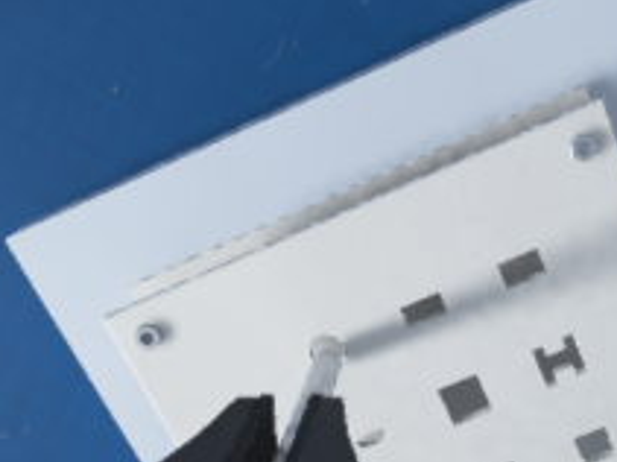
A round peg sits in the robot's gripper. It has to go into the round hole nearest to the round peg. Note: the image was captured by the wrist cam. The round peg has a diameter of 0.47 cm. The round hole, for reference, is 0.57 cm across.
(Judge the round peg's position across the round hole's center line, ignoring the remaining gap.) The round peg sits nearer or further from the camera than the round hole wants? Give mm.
Further, 1.1 mm.
